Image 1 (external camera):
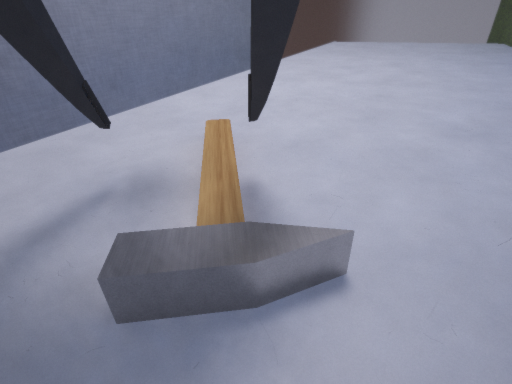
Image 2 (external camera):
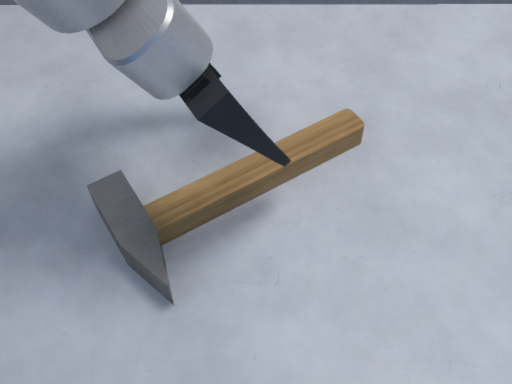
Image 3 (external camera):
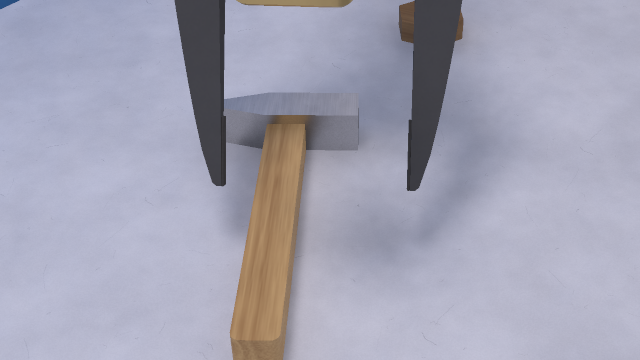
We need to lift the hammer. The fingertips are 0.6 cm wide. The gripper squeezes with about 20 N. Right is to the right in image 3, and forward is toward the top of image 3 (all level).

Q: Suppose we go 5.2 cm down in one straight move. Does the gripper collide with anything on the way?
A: Yes.
